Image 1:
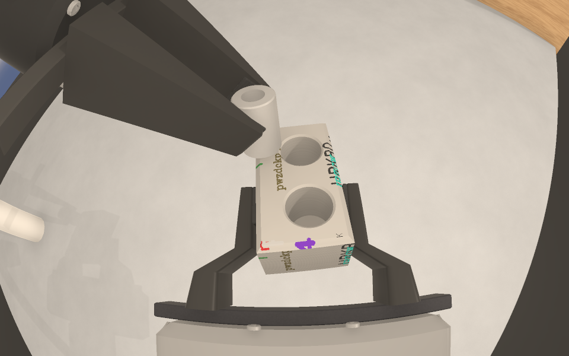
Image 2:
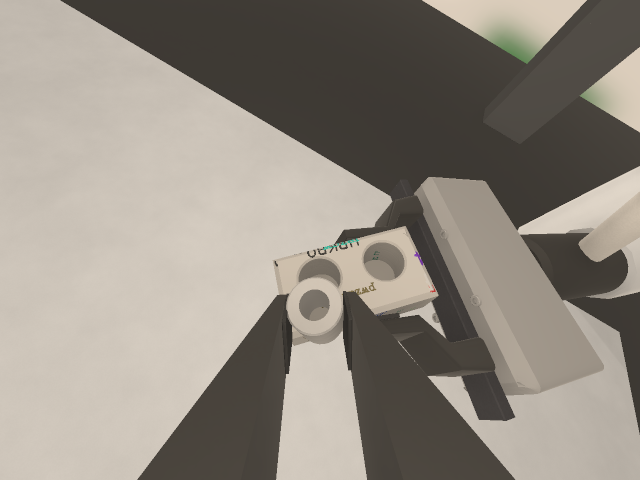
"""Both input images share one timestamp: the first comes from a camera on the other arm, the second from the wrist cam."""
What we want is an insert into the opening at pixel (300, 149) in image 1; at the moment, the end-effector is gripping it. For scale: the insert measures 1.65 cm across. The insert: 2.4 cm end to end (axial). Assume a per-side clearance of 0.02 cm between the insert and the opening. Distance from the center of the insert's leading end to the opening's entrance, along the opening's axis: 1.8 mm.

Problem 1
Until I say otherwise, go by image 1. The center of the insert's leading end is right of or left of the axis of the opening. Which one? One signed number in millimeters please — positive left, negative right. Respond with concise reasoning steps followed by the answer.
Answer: Leading end at [261, 144], opening at [300, 149]
Gap along the axis ≈ 1.8 mm
Pushed straight in, it lands at [262, 147]
Its miss has a component of 38.0 px left
Scale that way ≈ 2.42 px/mm
Offset = 38.0 / 2.42 = 15.7 mm
=> 15.7
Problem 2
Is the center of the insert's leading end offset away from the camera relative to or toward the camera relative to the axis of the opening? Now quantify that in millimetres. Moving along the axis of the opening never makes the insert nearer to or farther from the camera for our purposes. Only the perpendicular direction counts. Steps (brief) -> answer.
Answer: Image 1: leading end at [261, 144], opening at [300, 149]
Image 2: leading end at [321, 319], opening at [319, 277]
Let g be the gap along the axis, d the offset away from image 1's camera, and s the offset to the right in image 1
s ≈ -15.7 mm
In image 1 it looks 2.9 mm out along the axis: 0.71 g + 0.7 d + 0.07 s = 2.9
In image 2 it looks -1.3 mm across the axis (right is positive): -0.99 d - 0.16 s = -1.3
Solving: g = 1.8 mm, d = 3.9 mm
=> 3.9 mm away
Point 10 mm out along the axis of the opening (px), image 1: [299, 130]
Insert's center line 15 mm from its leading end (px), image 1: [256, 115]
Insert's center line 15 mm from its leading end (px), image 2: [317, 310]
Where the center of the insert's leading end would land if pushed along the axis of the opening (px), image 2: [321, 320]
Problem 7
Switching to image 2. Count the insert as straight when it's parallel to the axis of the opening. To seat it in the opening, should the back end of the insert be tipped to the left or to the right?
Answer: right
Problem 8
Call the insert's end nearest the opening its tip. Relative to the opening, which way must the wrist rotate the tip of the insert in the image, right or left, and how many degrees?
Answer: Left, 3 degrees
